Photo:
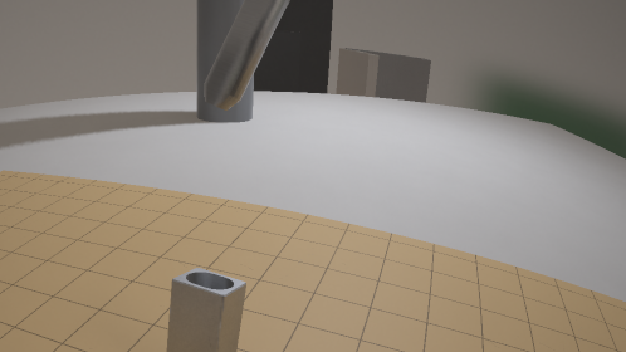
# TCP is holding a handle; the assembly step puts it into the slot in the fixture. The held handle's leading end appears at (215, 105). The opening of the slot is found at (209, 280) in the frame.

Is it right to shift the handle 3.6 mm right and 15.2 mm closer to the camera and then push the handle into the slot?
Not yet. That move goes the wrong way. Swing the handle's tail end 18 degrees left, pivoting on its leading end. Roll it 15 degrees counterclockwise, as seen from its tail end. Shift the handle 3.6 mm right and 15.2 mm farther from the camera. Then slide it straight in.
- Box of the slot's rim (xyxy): [186, 272, 233, 289]
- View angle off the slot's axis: 69 degrees
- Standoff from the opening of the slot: 53.1 mm
